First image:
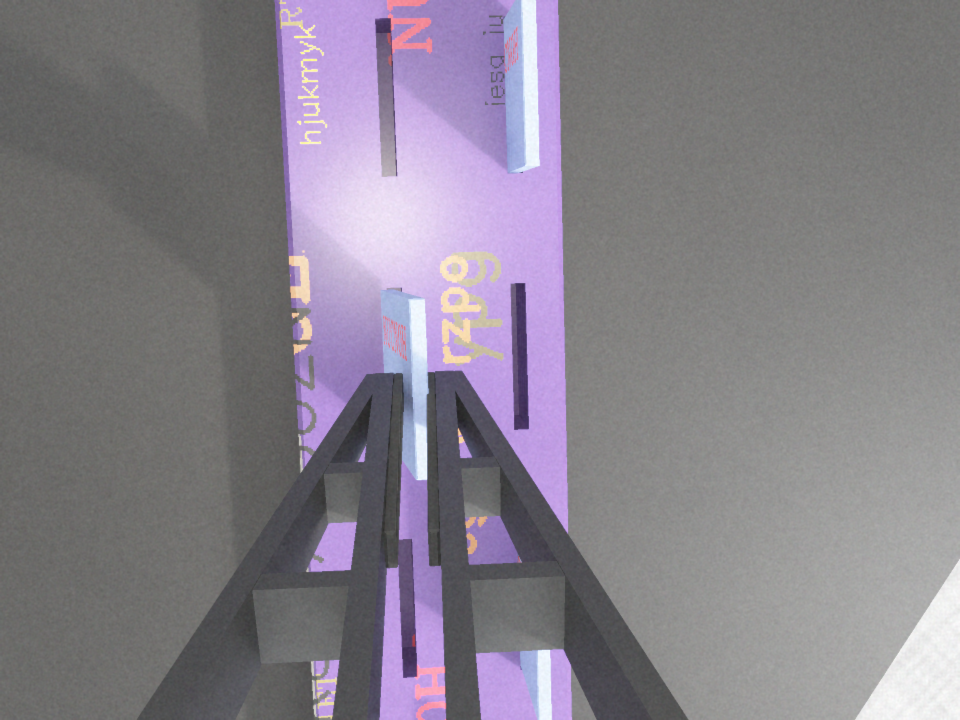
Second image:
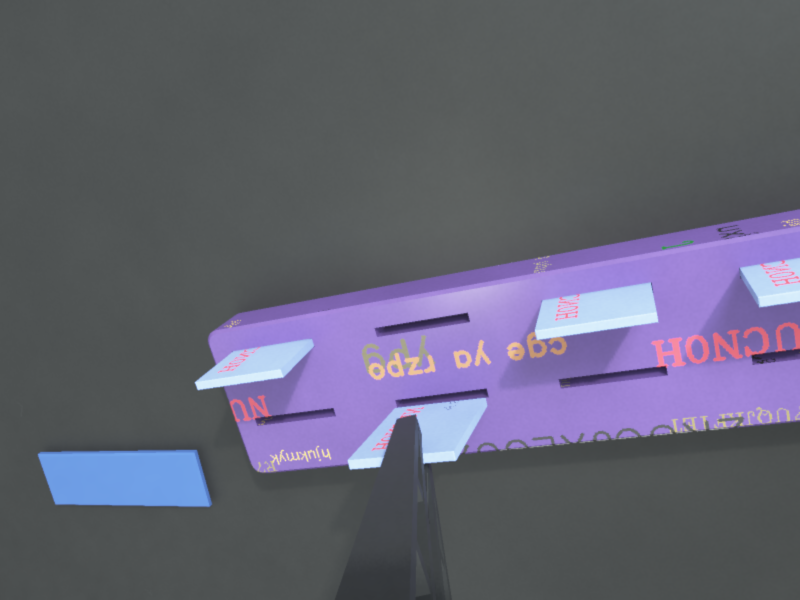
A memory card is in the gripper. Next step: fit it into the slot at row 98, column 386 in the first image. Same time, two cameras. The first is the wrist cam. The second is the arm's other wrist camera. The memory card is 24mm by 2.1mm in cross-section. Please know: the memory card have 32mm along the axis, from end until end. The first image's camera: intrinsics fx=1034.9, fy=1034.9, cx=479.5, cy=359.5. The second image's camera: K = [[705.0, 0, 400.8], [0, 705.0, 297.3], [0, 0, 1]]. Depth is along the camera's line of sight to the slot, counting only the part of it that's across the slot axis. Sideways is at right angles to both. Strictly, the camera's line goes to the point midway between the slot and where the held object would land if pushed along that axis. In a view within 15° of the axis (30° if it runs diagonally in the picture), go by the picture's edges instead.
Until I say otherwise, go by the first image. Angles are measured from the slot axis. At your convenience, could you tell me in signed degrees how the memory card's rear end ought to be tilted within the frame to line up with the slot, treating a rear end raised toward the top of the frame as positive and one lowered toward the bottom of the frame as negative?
-2°

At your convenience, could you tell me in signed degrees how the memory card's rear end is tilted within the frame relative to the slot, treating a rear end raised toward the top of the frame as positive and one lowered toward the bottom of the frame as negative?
+2°

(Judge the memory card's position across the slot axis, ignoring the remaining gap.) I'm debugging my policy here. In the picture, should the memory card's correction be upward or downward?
Upward

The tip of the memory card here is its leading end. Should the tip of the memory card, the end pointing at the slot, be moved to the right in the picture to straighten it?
Yes

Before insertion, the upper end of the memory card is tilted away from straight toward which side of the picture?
Right

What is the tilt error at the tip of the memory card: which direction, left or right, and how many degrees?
Left, 7°
